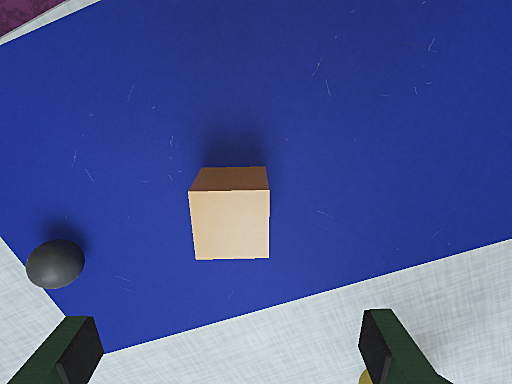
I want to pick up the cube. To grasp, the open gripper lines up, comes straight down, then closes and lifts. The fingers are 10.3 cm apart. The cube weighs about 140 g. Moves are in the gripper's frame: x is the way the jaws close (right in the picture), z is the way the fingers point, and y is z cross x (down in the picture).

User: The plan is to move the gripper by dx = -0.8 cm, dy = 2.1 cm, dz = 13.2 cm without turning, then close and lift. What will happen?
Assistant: It's held firmly, and lifts cleanly.

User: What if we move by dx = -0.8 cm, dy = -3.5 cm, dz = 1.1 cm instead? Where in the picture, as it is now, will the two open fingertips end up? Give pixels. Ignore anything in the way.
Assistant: (70, 242) and (340, 237)

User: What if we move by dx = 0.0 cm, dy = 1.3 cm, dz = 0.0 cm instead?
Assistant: (106, 357) and (356, 351)

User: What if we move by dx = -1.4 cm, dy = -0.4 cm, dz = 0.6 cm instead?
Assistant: (70, 315) and (321, 309)

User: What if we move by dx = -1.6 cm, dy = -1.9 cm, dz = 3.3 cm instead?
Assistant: (92, 246) and (308, 241)
